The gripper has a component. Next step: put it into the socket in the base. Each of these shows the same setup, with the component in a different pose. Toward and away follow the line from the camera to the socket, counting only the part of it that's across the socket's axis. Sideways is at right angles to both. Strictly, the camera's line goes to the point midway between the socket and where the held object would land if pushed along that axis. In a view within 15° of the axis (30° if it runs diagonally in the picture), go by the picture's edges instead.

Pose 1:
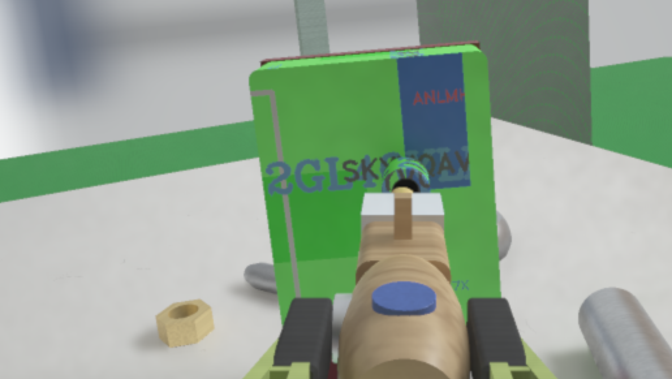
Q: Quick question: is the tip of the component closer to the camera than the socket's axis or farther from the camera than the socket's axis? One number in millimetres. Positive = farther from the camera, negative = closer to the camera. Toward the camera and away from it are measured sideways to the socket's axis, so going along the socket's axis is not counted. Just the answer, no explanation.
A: -2.8

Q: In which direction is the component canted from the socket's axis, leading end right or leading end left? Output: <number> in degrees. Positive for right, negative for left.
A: 0

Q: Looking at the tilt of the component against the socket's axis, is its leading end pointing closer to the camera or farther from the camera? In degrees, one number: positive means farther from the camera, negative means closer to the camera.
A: 0
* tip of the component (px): [402, 200]
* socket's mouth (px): [405, 191]
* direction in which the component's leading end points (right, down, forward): [0.00, -0.21, 0.98]

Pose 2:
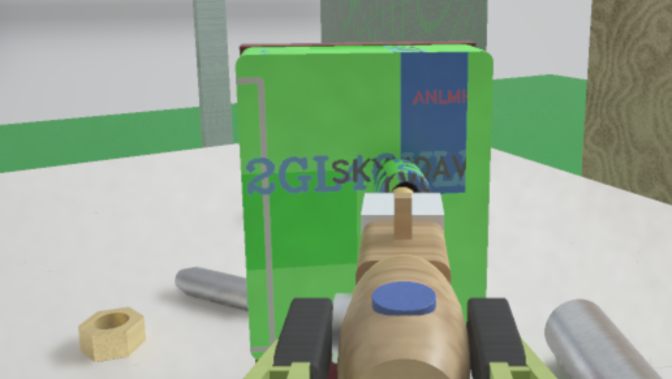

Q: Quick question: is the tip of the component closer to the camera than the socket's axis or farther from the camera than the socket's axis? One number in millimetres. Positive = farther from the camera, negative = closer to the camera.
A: -0.9

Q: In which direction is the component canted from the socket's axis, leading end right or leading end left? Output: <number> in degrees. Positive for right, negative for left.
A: 8

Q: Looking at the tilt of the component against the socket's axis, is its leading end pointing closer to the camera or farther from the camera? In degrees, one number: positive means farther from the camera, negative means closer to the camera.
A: 4
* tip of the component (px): [402, 200]
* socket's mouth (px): [405, 196]
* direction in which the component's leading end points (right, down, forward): [0.00, -0.21, 0.98]

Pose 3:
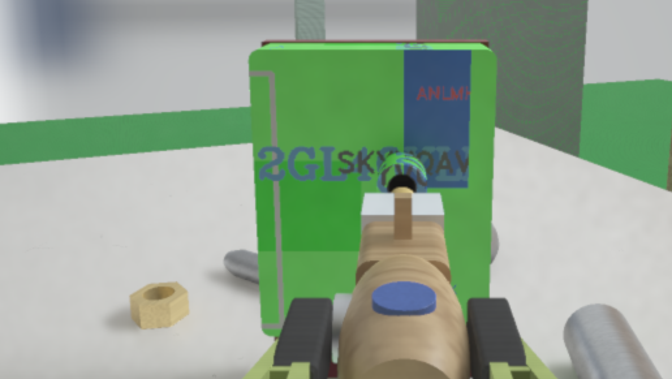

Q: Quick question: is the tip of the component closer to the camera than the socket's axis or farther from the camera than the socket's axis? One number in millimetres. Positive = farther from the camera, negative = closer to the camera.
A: 0.0

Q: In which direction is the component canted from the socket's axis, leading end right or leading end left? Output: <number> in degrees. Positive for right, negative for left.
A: 0

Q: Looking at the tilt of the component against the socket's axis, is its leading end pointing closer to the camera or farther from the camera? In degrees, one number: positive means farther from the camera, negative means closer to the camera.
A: 0
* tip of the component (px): [402, 200]
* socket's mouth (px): [402, 188]
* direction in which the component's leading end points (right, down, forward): [0.00, -0.21, 0.98]

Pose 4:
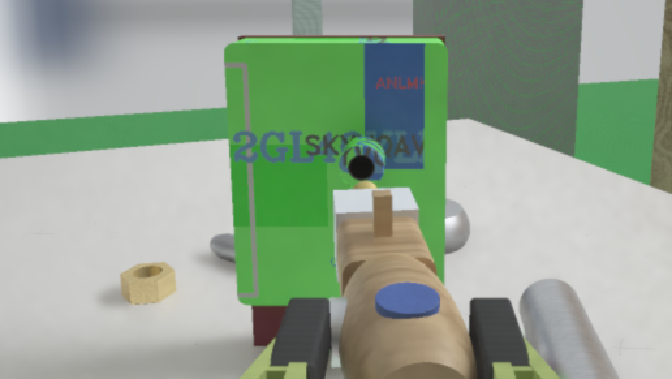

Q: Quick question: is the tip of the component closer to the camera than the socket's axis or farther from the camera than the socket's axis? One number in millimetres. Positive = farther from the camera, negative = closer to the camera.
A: -2.2

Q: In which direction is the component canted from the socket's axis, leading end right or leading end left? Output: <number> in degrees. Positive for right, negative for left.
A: -8

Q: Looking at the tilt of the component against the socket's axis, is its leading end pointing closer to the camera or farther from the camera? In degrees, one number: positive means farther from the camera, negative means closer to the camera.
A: 0
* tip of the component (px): [364, 194]
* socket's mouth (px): [361, 167]
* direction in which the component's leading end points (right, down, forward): [-0.14, -0.24, 0.96]

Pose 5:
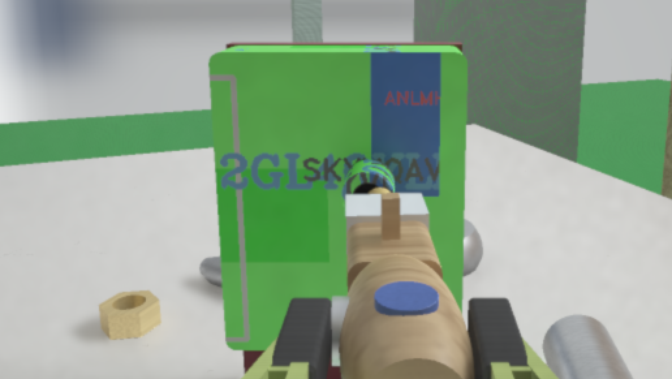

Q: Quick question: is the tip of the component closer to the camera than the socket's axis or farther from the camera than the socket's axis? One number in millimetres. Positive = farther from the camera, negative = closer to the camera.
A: -0.5

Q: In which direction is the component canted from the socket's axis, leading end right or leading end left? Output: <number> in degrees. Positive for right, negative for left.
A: -5

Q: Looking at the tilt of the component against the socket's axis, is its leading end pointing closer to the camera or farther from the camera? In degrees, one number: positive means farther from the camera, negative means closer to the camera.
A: 1
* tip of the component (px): [379, 200]
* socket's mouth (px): [367, 197]
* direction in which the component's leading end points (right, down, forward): [-0.08, -0.21, 0.97]

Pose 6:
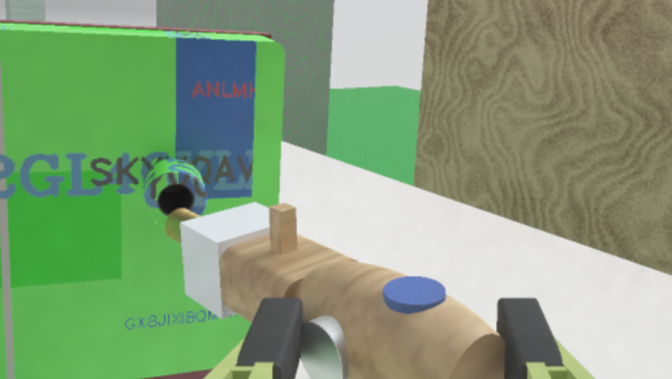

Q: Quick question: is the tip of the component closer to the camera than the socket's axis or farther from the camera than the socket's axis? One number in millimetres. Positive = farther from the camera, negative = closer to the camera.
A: 4.2

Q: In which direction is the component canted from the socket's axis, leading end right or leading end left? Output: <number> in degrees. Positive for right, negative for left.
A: -24

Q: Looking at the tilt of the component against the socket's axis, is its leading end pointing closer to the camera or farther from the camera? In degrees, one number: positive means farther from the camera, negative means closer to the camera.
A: -3
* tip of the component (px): [178, 223]
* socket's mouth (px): [176, 200]
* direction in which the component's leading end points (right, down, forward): [-0.71, -0.16, 0.68]
